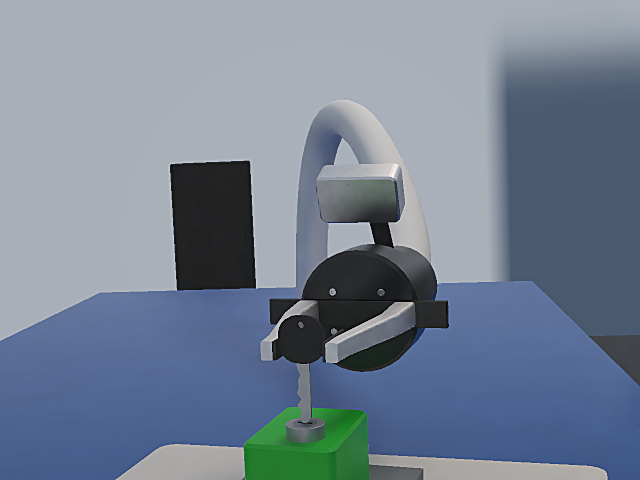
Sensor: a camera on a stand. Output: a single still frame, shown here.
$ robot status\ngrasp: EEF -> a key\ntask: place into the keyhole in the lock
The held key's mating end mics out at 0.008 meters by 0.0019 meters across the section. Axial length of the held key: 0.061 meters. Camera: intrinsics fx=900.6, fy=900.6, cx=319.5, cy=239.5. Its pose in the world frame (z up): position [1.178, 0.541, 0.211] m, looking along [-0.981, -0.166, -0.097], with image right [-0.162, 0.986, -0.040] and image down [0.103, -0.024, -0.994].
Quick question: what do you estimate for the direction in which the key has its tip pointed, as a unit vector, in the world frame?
[0.00, 0.00, -1.00]
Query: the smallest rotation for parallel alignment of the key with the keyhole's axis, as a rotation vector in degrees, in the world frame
[0, 0, 0]
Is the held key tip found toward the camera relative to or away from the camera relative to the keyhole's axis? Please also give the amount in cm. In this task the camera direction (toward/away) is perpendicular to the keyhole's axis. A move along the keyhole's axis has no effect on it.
Away, 0.02 cm
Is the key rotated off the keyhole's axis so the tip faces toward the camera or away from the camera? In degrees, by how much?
0°
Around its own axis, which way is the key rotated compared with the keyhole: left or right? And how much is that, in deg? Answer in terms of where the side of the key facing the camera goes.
Unclear from this view: somewhere between 16° left and 17° right. A closer look or another angle would help.
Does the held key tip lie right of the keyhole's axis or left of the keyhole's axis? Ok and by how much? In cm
0.00 cm
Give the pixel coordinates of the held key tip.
x=305, y=422
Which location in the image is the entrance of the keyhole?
x=305, y=422
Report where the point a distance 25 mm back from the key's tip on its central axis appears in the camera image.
x=303, y=378
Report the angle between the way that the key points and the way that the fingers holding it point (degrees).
90°
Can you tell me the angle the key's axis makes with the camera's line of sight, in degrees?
73°
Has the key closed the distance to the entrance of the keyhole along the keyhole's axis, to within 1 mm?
Yes
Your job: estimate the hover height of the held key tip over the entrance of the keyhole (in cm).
0.02 cm
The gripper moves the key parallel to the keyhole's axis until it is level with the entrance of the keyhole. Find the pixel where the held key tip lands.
x=305, y=422
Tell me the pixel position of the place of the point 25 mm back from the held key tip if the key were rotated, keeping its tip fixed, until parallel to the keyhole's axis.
x=303, y=378
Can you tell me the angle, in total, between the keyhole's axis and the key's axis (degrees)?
0°
